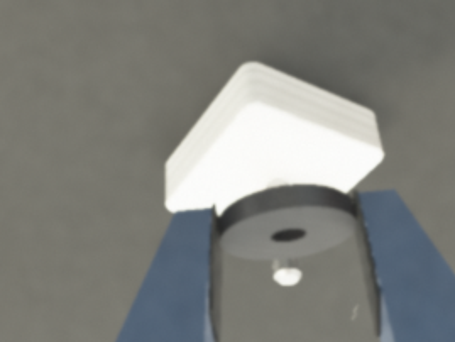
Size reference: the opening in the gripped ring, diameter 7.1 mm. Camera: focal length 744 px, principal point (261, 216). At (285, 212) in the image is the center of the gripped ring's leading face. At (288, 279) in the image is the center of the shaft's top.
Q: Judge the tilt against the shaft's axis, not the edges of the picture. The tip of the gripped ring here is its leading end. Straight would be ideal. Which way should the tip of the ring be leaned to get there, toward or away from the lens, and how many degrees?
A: Away from the lens, 13.1°
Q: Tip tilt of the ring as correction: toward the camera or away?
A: As correction, the tip should be tilted 13.1° away from the camera.
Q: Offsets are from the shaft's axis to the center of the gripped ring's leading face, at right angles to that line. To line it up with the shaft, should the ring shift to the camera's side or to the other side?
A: the other side
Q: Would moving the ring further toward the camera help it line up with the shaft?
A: No
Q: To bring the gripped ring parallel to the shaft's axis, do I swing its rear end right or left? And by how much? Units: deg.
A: left, 1.5 degrees
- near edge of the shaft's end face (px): (287, 274)
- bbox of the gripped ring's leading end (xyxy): [218, 182, 352, 238]
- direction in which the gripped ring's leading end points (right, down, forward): [-0.12, -0.91, 0.39]
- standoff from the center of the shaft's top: 3 mm
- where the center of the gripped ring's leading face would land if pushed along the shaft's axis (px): (283, 199)
